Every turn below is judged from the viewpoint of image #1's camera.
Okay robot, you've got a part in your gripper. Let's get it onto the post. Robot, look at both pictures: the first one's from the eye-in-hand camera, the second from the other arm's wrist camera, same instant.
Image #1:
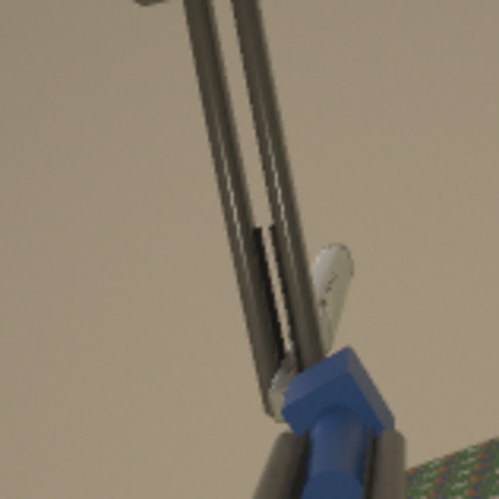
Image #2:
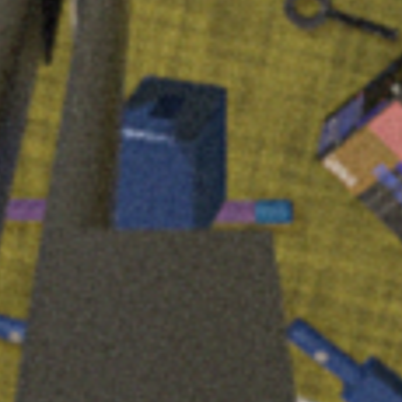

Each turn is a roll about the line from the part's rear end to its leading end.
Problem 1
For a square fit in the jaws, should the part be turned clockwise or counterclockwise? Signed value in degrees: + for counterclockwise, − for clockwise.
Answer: -28
